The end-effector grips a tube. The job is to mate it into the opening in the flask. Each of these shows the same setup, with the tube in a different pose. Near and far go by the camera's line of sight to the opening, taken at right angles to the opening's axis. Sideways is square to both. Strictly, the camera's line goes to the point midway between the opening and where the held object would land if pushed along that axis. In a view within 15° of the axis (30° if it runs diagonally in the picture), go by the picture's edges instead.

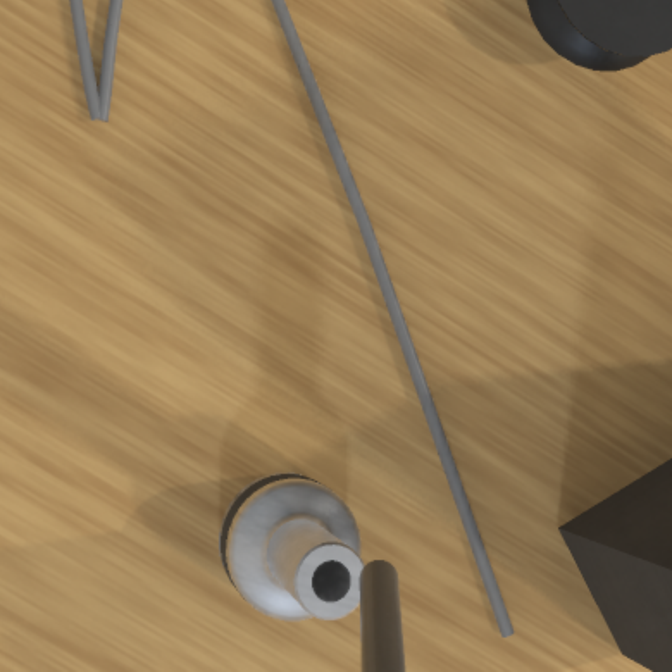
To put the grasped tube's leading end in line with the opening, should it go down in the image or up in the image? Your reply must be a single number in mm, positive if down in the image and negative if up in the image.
3
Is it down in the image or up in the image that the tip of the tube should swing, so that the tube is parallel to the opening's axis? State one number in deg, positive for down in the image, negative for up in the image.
15
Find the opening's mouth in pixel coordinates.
(331, 581)

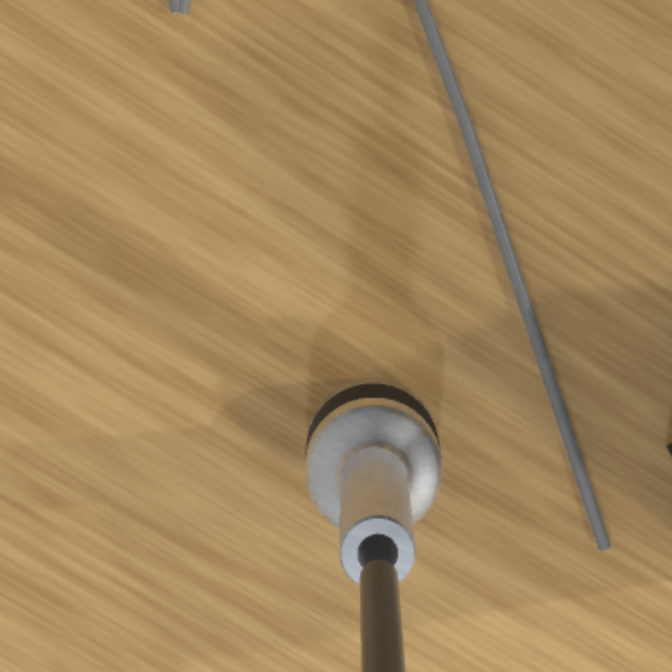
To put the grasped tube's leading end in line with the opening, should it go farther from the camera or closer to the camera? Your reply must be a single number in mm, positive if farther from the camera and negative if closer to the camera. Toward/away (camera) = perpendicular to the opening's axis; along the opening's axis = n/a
0
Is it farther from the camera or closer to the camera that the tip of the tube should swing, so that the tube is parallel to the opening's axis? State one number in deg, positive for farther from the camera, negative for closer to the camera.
0
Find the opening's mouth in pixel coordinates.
(377, 553)

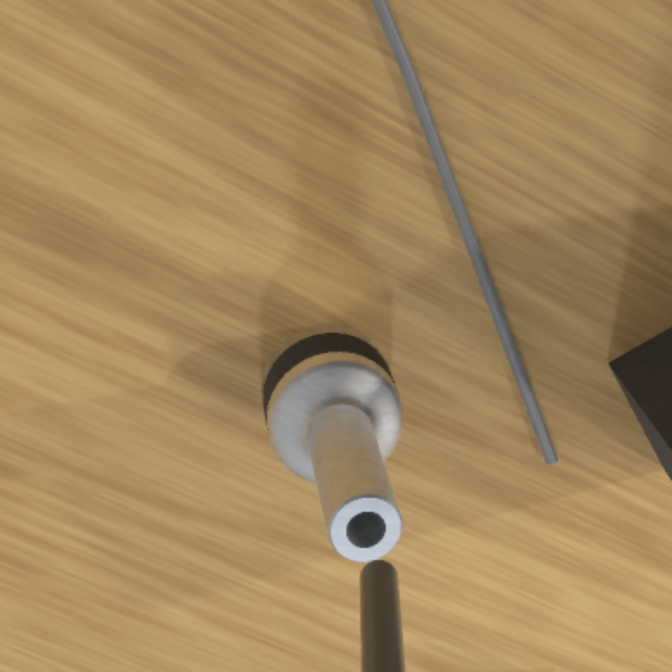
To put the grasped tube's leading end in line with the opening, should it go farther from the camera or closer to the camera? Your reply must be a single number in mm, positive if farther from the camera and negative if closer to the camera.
0
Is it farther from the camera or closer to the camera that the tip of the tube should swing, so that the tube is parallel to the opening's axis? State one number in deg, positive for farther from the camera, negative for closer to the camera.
-11
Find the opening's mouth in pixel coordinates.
(366, 529)

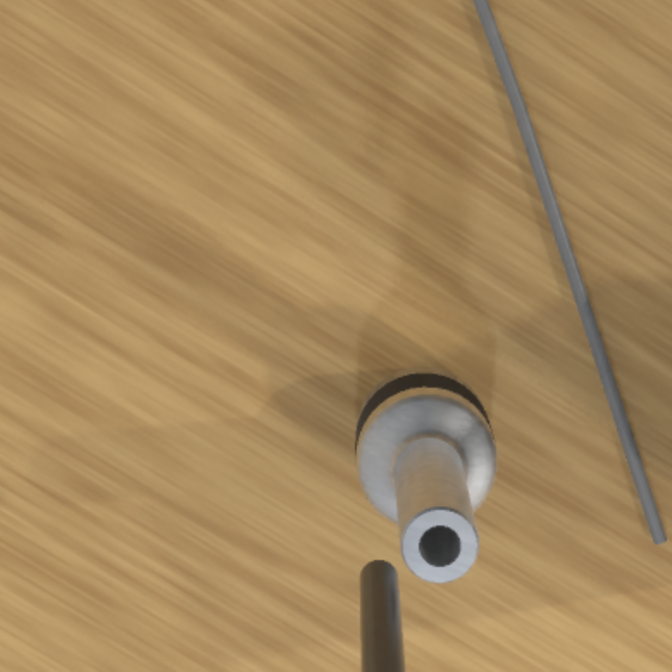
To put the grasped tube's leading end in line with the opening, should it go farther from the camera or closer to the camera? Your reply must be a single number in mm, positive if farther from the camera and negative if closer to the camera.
-3
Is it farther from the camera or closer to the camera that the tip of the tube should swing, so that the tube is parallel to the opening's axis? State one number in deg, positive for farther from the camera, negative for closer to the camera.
0
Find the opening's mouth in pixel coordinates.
(440, 546)

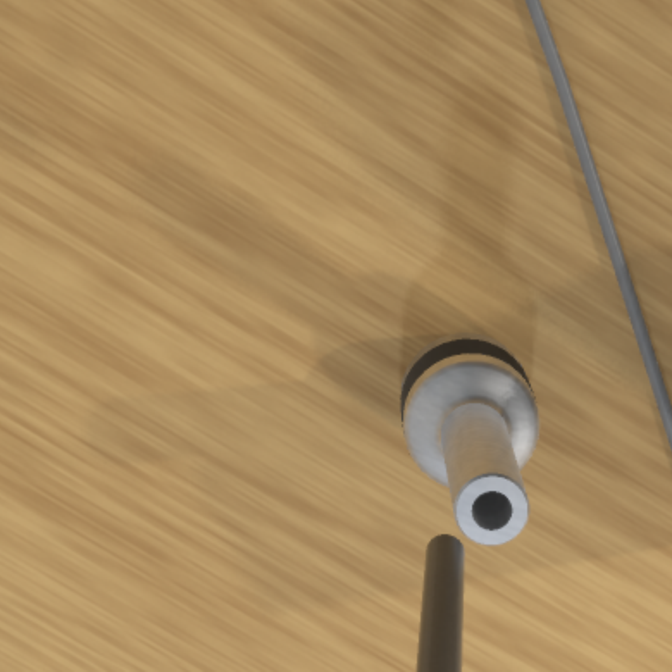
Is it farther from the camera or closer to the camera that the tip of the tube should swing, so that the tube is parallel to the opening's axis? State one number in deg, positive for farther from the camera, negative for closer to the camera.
-1
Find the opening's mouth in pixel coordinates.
(492, 510)

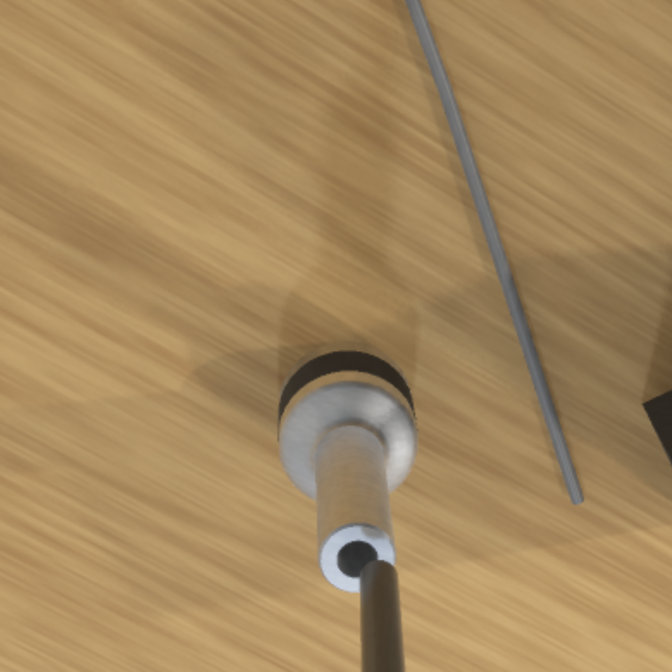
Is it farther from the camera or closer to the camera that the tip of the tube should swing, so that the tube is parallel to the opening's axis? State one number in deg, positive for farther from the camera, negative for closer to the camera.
-9
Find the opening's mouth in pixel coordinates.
(357, 559)

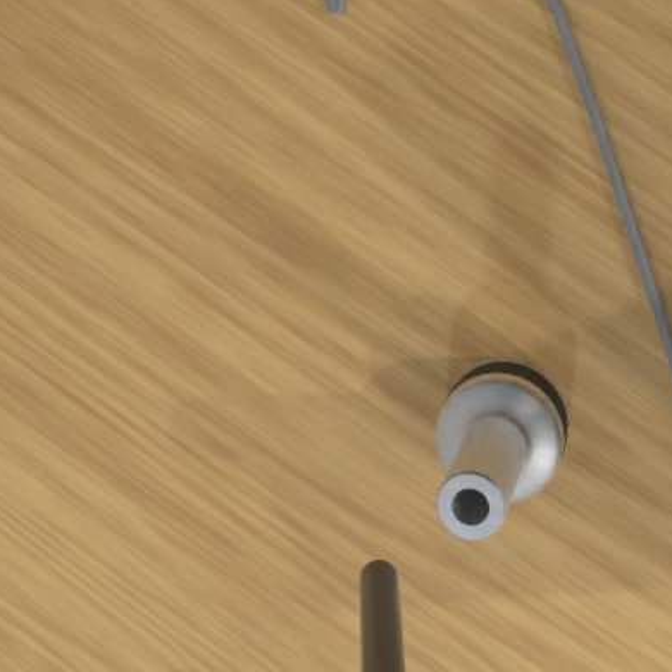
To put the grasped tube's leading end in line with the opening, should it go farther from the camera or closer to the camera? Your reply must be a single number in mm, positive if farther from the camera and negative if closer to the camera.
-4
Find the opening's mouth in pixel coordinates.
(470, 507)

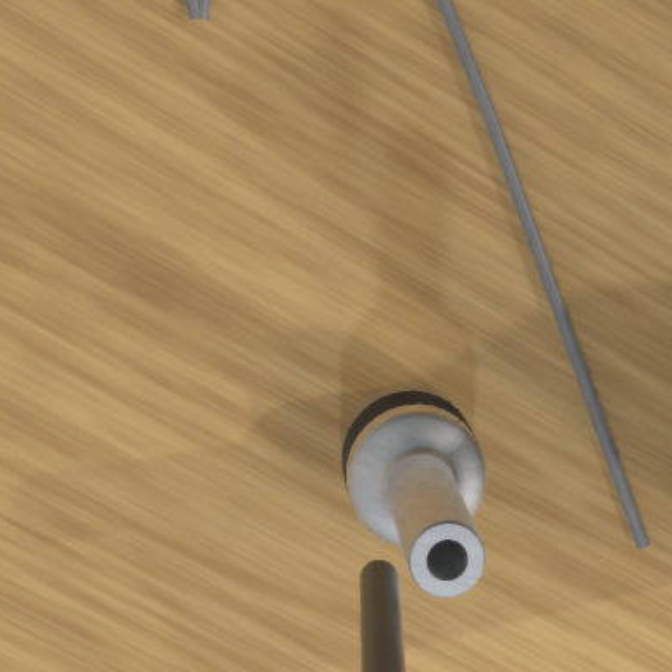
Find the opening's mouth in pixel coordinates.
(447, 560)
